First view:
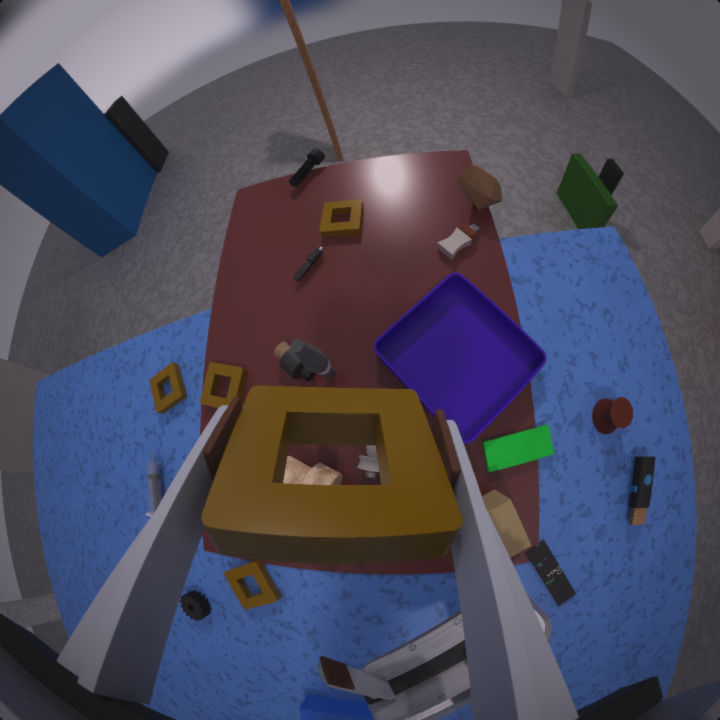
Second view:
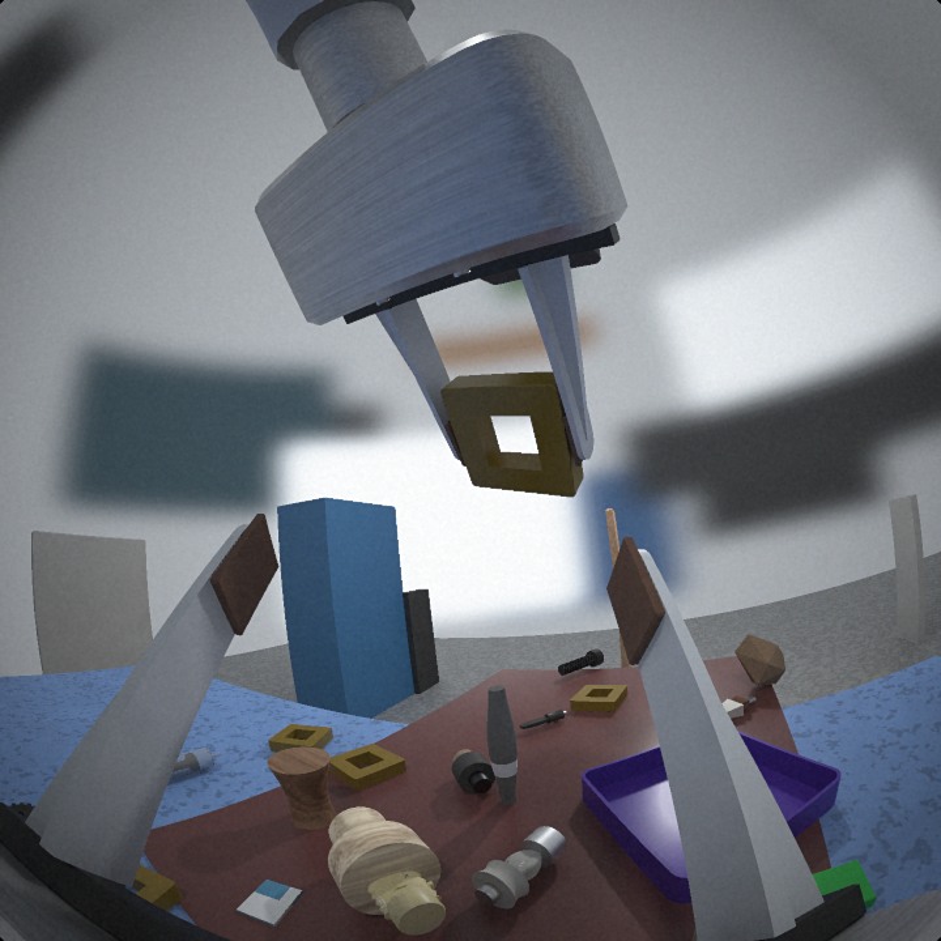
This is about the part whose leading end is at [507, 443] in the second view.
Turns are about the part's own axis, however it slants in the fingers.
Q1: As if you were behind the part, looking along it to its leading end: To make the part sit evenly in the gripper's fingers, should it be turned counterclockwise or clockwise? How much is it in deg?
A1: Clockwise, 4.7°
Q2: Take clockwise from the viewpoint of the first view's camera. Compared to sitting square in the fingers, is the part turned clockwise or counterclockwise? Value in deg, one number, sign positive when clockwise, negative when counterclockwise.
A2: -4.7
